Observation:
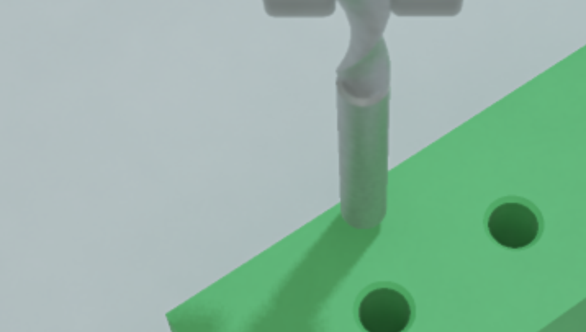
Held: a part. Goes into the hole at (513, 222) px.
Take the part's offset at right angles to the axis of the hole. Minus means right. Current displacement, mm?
16.2 mm
